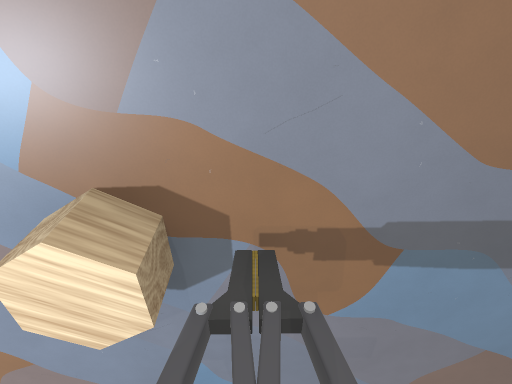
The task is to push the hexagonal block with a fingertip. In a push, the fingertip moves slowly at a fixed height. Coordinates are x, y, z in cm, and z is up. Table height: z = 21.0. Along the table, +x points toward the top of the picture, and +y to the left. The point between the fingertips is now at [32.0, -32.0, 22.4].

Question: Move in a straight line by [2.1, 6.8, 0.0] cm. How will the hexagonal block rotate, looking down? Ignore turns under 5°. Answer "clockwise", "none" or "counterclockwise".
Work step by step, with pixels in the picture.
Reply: The push goes from [255, 257] to [112, 225].
In the picture, it goes mostly left.
The center of mass is at [96, 269]. Projected to the push's height, it's at [101, 260].
The push's line passes above the center of mass.
Pushing left, above the center of mass, turns it counterclockwise.
Answer: counterclockwise
